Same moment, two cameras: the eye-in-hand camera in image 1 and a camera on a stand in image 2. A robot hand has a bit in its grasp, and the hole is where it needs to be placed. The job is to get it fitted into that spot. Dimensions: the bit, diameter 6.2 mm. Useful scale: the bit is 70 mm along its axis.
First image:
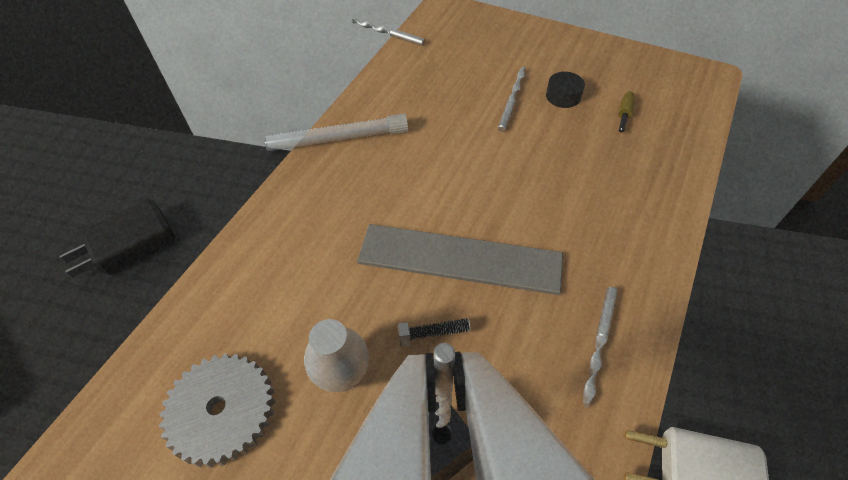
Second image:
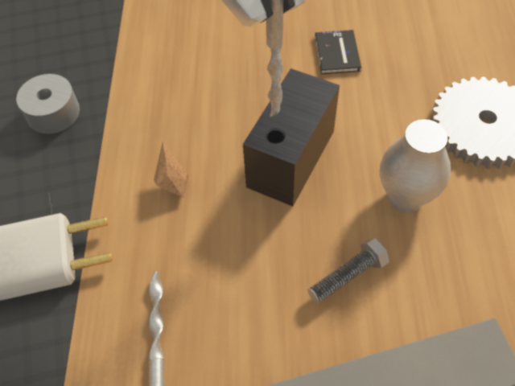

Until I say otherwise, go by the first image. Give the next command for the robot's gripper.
It's lined up and straight, so guide it straight in.
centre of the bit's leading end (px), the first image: [442, 422]
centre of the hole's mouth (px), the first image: [442, 433]
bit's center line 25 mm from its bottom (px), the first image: [443, 402]
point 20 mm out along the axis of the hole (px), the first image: [442, 419]
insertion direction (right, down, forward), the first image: [0.02, 0.57, 0.82]
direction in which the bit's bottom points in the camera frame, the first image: [0.02, 0.57, 0.82]
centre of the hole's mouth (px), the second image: [275, 135]
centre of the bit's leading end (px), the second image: [274, 112]
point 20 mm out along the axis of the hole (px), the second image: [275, 106]
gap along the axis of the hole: 16.3 mm
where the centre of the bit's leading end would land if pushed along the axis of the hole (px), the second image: [275, 135]
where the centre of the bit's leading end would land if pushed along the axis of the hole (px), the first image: [442, 433]
